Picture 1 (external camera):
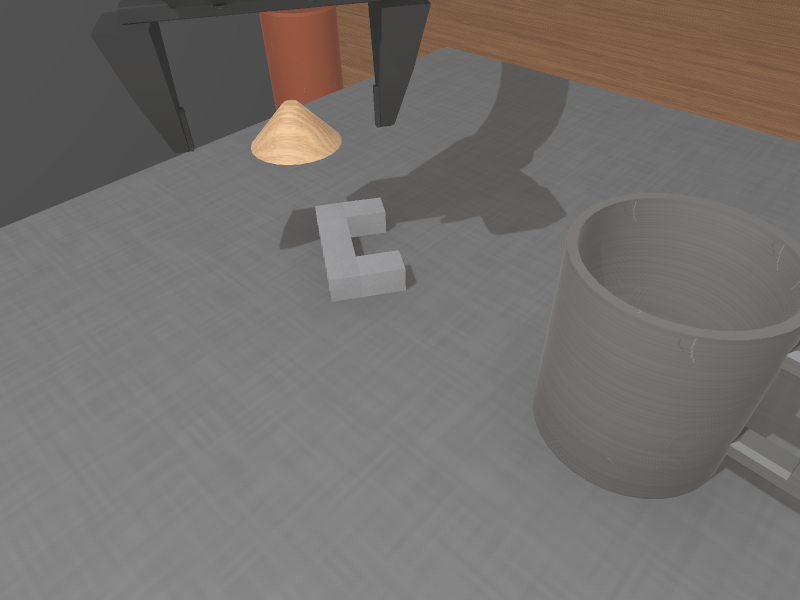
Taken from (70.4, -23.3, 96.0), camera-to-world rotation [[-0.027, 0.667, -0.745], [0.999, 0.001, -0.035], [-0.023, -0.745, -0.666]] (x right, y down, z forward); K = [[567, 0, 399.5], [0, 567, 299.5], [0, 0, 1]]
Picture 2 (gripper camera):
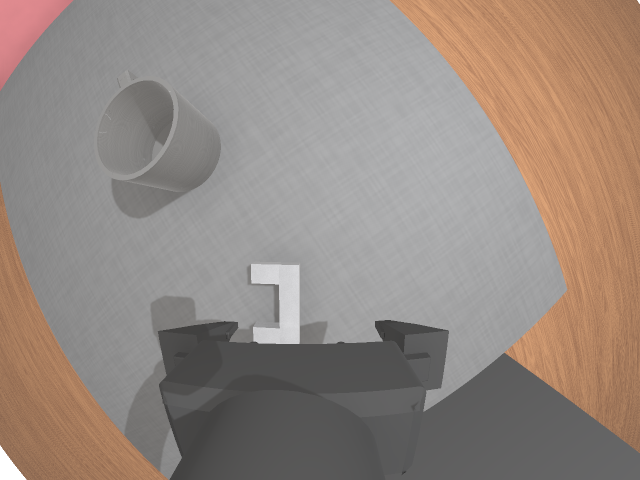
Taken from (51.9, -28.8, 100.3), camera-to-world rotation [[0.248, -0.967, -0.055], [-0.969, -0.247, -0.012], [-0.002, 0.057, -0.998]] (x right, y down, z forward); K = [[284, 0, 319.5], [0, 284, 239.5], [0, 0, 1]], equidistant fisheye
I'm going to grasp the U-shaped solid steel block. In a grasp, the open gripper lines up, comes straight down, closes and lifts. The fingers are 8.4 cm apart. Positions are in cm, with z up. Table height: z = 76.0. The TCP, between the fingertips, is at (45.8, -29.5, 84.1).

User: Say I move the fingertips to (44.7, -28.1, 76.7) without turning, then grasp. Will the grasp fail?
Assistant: No.
